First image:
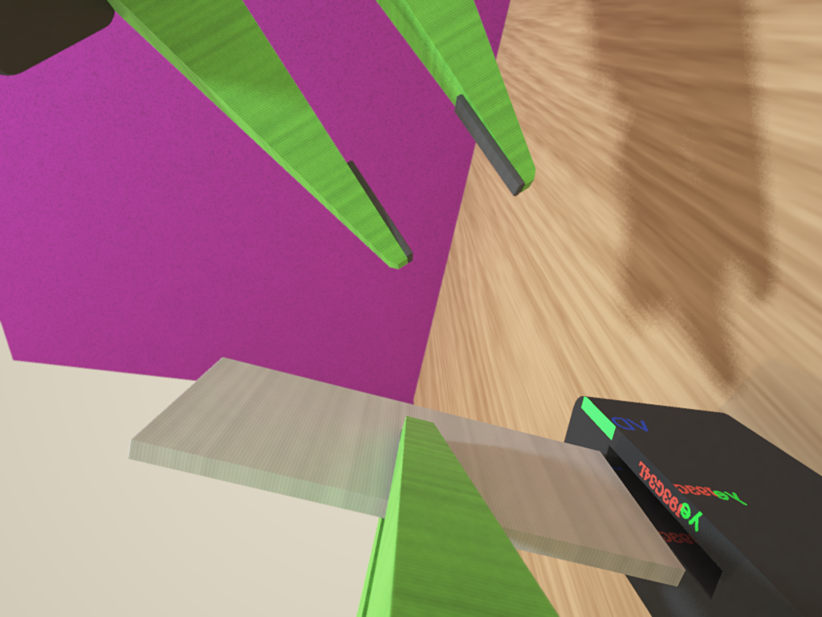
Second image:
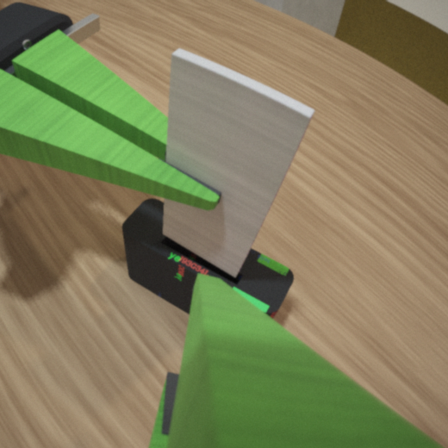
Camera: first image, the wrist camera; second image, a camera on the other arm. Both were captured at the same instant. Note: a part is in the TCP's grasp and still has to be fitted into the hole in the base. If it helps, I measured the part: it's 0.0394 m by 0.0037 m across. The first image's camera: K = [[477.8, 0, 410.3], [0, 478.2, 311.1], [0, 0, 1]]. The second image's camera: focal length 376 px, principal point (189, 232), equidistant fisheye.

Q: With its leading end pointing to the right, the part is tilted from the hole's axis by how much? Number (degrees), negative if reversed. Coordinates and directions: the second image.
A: -2
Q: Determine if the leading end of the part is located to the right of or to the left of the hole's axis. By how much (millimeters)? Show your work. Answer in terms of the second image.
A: Leading end at (200, 252), hole at (201, 258)
Gap along the axis ≈ 4.7 mm
Pushed straight in, it lands at (199, 258)
Its miss has a component of 1.7 px to the left
Scale that way ≈ 2.13 px/mm
Offset = 1.7 / 2.13 = 0.8 mm
So: left, 0.8 mm
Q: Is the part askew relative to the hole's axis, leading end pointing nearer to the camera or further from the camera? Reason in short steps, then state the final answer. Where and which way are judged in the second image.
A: If it were straight, the part would be seen about 34° from end-on
It's seen about 27° from end-on
Its back end leans 34 - 27 = 7° nearer to the camera, so its leading end points further from the camera
So: further
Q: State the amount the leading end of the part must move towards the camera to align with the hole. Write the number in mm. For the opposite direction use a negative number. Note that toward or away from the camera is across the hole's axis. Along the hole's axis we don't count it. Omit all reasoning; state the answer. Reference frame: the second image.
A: 0.1
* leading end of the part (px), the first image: (632, 507)
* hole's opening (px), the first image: (650, 507)
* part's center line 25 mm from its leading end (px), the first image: (523, 480)
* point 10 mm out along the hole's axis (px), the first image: (607, 503)
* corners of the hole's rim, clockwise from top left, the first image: (608, 445), (721, 570), (710, 597), (602, 465)
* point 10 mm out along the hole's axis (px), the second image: (203, 246)
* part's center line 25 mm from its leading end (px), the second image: (207, 225)
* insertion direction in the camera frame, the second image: [-0.06, 0.60, 0.80]
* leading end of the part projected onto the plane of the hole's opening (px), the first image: (652, 508)
